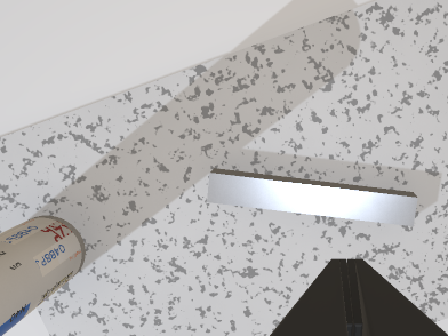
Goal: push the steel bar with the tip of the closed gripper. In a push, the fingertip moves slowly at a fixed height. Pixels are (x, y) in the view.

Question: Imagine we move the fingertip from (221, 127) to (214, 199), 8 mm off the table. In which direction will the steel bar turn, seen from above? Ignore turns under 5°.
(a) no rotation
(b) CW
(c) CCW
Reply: c
